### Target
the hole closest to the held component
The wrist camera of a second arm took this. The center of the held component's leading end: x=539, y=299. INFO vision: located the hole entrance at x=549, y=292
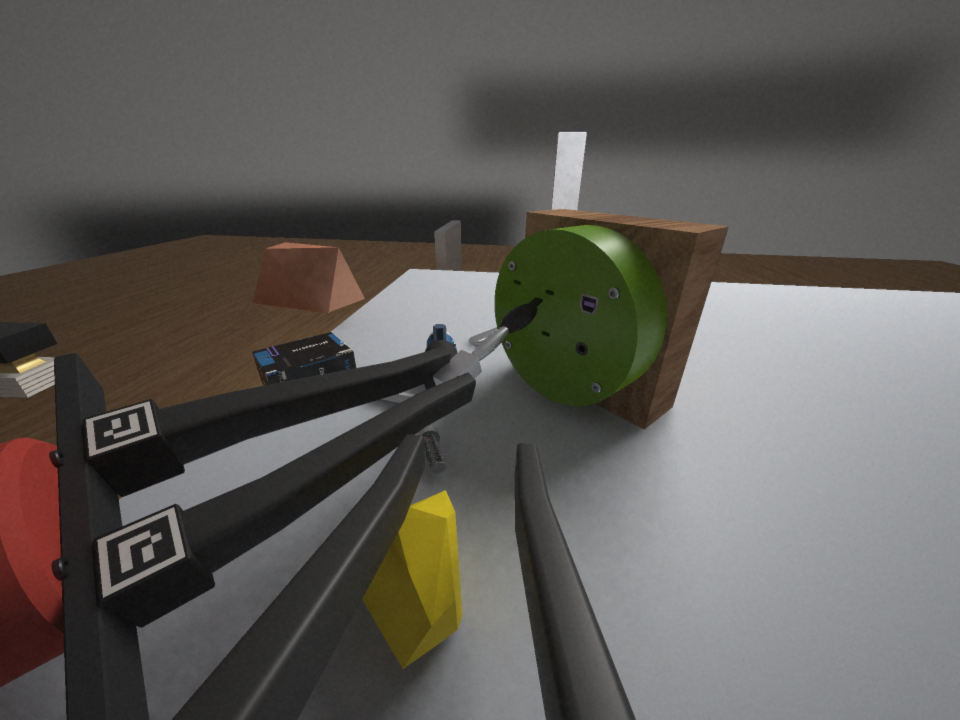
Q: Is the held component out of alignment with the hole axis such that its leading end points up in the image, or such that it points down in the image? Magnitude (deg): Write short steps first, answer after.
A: Leading end at x=539, y=299
50 mm back along its center line: x=482, y=351
If it were straight, that would be at x=469, y=319
The difference has a component of 34.0 px down in the image
At about 2.03 px/mm, that's 34.0 / 2.03 = 16.7 mm
Its tail end leans asin(16.7 / 50) = 20° that way, so its leading end points up in the image
So: up, 20°
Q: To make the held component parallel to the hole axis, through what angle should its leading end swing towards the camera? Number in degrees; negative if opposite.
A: -2
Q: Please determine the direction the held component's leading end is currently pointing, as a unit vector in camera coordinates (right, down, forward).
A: [0.65, -0.60, 0.48]
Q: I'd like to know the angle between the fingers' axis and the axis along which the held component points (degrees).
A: 19°
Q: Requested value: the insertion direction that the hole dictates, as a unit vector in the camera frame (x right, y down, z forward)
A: [0.77, -0.29, 0.57]
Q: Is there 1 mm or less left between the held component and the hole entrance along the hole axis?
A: no
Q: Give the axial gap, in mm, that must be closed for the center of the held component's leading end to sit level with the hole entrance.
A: 8.7 mm
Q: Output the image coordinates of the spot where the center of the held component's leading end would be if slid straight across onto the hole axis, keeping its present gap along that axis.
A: x=539, y=295
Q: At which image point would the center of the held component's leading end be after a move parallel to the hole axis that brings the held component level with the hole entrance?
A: x=549, y=296
